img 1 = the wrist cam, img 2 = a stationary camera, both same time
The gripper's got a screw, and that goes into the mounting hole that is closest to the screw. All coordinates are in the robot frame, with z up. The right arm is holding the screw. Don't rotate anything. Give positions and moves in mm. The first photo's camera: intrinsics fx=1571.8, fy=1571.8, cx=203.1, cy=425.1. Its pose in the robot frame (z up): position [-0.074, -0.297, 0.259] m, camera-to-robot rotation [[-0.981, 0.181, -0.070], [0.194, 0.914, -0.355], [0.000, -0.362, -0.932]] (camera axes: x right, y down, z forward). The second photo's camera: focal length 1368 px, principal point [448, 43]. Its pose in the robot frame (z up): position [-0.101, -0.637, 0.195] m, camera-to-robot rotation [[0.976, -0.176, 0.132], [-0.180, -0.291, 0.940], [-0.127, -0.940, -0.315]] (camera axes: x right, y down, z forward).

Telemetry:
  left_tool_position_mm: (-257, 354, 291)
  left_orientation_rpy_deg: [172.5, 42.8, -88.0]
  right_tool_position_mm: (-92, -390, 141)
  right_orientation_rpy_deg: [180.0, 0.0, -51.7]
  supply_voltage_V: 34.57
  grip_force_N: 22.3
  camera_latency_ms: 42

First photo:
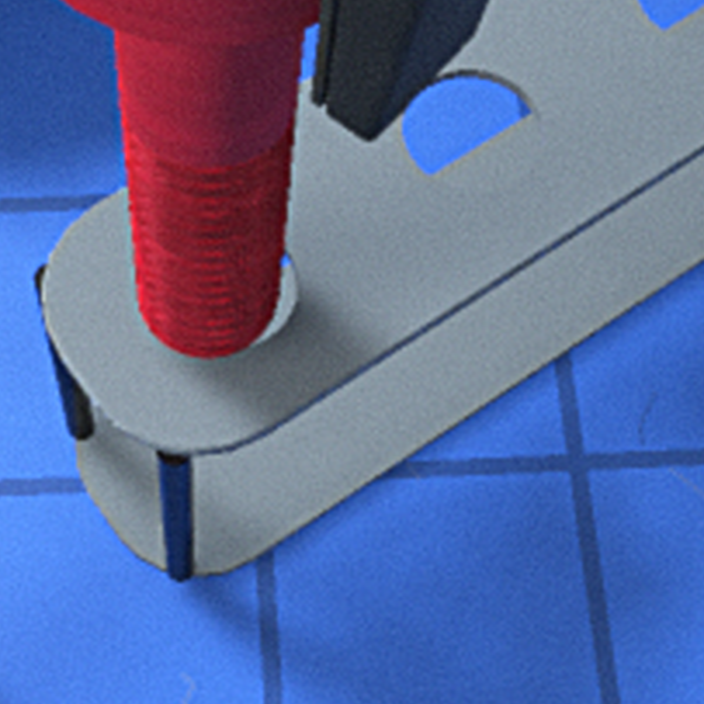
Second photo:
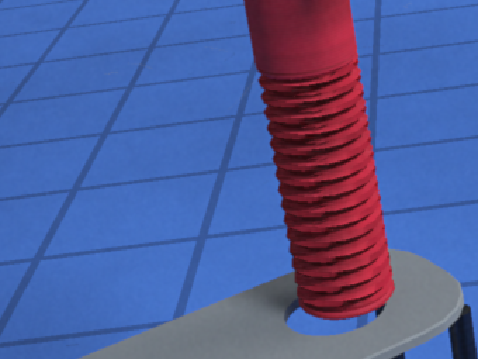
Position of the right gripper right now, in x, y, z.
(-92, -390, 141)
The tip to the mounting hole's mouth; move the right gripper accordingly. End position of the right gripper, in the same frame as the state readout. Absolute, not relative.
(-95, -392, 140)
